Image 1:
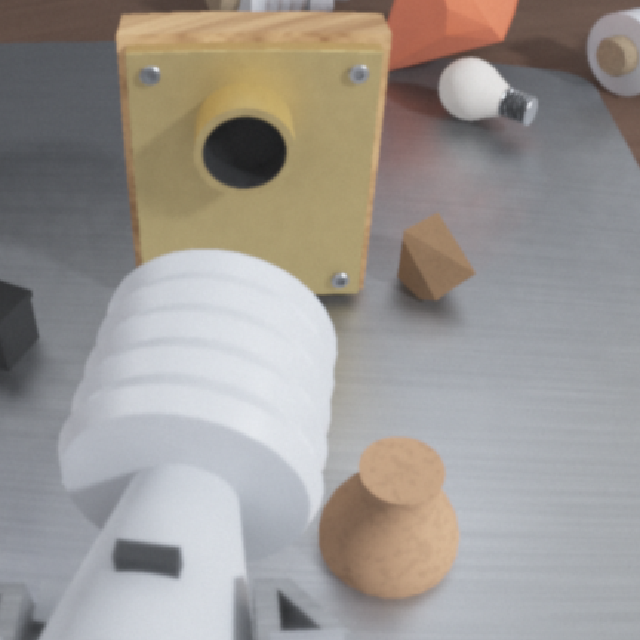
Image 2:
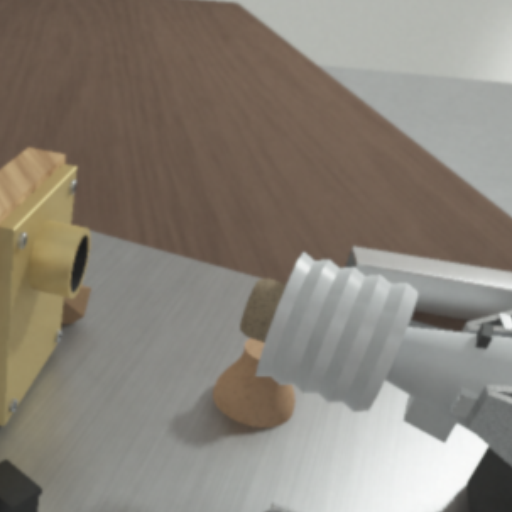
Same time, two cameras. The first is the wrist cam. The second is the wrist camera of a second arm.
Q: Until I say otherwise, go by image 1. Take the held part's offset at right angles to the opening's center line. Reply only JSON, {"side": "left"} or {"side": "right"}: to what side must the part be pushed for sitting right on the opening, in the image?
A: {"side": "right"}
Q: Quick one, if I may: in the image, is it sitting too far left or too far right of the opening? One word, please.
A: left
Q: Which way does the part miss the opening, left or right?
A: left
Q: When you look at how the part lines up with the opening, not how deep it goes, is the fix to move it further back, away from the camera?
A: Yes
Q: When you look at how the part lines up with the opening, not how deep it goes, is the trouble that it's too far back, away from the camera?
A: No
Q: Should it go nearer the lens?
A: No
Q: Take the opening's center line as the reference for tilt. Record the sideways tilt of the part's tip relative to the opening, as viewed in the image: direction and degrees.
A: Right, 10°
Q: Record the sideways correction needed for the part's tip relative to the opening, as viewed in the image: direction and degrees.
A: Left, 10°
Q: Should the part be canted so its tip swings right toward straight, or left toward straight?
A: Left
